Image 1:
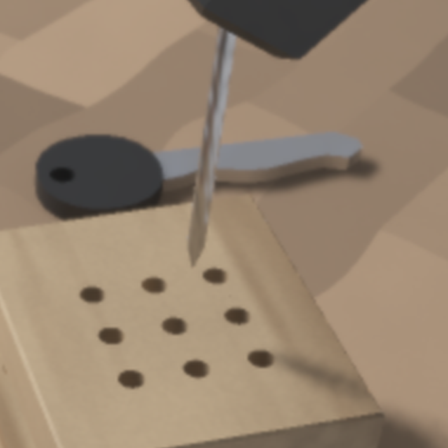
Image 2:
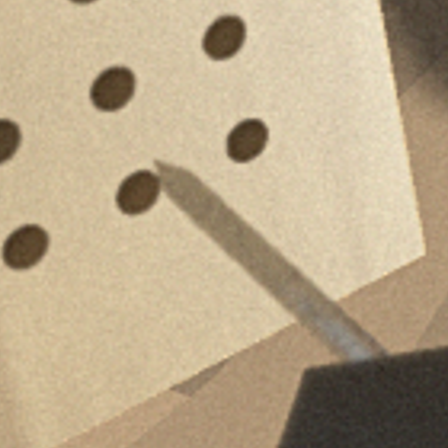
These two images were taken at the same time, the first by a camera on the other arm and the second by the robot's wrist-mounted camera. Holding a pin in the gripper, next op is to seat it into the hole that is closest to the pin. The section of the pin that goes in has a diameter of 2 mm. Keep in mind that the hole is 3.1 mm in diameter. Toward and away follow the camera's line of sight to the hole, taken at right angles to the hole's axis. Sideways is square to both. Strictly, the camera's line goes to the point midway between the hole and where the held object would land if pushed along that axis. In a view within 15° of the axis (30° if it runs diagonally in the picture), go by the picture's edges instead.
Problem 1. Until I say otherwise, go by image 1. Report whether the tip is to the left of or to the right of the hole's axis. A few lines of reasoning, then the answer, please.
Tip at (192, 266), hole at (174, 326)
Gap along the axis ≈ 8.0 mm
Pushed straight in, it lands at (184, 321)
Its miss has a component of 9.0 px to the right
Scale that way ≈ 8.63 px/mm
Offset = 9.0 / 8.63 = 1.0 mm
Answer: Right

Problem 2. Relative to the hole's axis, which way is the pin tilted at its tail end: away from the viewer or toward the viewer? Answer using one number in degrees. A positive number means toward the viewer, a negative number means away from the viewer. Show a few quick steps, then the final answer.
If it were straight, the pin would be seen about 52° from end-on
It's seen about 52° from end-on
Its tail end leans 52 - 52 = 0°
Answer: 0

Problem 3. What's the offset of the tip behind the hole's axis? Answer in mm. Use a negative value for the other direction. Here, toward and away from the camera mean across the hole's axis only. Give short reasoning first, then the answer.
Image 1: tip at (192, 266), hole at (174, 326)
Image 2: tip at (155, 162), hole at (113, 88)
Let g be the gap along the axis, d the offset away from image 1's camera, and s the offset to the right in image 1
s ≈ 1.0 mm
In image 1 it looks 6.9 mm out along the axis: 0.77 g + 0.64 d = 6.9
In image 2 it looks 1.5 mm across the axis (down is positive): 0.79 d + 0.62 s = 1.5
Solving: g = 8.0 mm, d = 1.1 mm
Answer: +1.1

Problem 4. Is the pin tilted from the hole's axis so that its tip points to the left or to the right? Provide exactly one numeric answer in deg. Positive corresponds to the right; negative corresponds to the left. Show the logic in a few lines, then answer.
Tip at (192, 266)
20 mm back along its center line: (215, 114)
If it were straight, that would be at (215, 114)
The difference has a component of 0.0 px to the left
At about 9.68 px/mm, that's 0.0 / 9.68 = 0.0 mm
Its tail end leans asin(0.0 / 20) = 0° that way
Answer: 0

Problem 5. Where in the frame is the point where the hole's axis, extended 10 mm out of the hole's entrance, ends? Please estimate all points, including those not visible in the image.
(184, 257)

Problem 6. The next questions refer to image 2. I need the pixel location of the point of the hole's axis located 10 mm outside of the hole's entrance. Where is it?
(190, 158)

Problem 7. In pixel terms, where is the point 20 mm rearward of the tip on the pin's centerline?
(329, 323)

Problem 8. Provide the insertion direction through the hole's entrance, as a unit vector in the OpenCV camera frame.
[-0.56, -0.31, 0.77]

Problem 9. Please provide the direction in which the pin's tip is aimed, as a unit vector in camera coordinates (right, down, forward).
[-0.56, -0.31, 0.77]

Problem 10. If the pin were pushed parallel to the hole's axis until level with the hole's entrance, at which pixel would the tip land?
(94, 105)

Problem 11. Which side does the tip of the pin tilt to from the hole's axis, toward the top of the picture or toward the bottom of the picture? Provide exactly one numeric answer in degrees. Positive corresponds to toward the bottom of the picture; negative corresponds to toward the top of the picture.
0

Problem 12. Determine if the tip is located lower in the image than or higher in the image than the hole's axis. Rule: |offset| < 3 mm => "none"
none

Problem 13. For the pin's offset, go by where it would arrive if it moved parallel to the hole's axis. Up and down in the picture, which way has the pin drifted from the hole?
Down
